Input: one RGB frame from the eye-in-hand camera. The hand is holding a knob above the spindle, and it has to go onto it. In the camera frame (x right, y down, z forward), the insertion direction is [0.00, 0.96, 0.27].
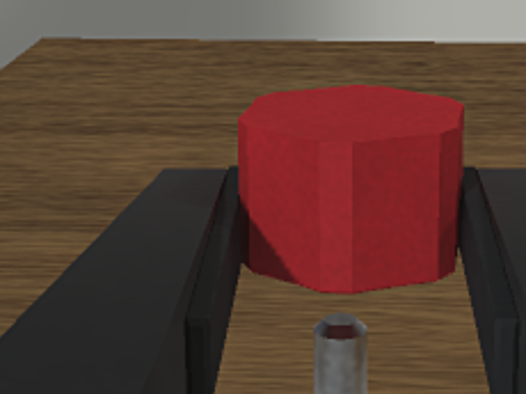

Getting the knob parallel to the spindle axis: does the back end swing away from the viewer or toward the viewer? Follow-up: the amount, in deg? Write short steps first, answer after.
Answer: If it were straight, the knob would be seen about 70° from end-on
It's seen about 70° from end-on
Its back end leans 70 - 70 = 0°
=> 0 deg
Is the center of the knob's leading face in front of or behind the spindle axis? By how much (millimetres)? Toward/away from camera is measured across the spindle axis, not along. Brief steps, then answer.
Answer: Bottom at [353, 253], spindle at [340, 319]
Gap along the axis ≈ 7.9 mm
Pushed straight on, it lands at [353, 330]
Its miss has a component of 11.1 px toward the viewer
Scale that way ≈ 3.97 px/mm
Offset = 11.1 / 3.97 = 2.8 mm
=> 2.8 mm in front
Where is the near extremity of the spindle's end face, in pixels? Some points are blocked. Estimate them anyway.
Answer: [340, 325]
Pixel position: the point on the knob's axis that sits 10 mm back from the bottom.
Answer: [353, 152]
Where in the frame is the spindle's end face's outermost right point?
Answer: [356, 319]
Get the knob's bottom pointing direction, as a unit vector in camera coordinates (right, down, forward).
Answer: [0.00, 0.96, 0.27]
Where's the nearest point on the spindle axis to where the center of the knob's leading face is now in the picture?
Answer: [340, 243]
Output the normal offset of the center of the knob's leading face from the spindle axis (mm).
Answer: 3.1
